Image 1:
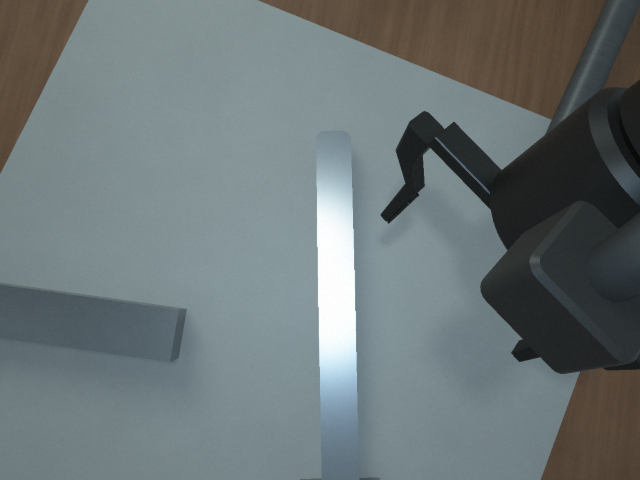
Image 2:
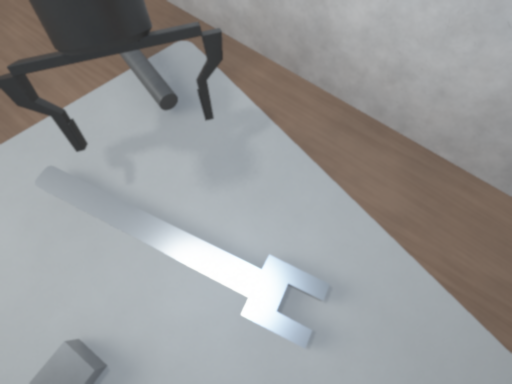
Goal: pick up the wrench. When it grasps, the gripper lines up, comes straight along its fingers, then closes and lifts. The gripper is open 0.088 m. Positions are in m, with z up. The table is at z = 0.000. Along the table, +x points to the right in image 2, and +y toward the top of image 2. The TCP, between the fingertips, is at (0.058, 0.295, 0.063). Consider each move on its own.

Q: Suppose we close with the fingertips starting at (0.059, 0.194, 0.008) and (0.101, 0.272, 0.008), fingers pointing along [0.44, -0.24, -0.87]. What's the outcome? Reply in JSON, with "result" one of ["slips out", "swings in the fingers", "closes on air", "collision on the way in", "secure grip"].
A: {"result": "secure grip"}

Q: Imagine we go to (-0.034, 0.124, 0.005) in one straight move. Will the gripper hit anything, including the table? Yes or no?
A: Yes

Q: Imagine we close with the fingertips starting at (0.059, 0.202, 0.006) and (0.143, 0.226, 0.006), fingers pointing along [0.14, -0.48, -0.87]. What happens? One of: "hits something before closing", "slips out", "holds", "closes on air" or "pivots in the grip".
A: slips out

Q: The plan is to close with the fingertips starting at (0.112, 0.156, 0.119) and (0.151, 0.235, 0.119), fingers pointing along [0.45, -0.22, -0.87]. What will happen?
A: The fingers miss it, and close on air.

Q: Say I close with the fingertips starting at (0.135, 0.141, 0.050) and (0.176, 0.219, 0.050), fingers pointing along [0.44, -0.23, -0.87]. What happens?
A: The fingers miss it, and close on air.
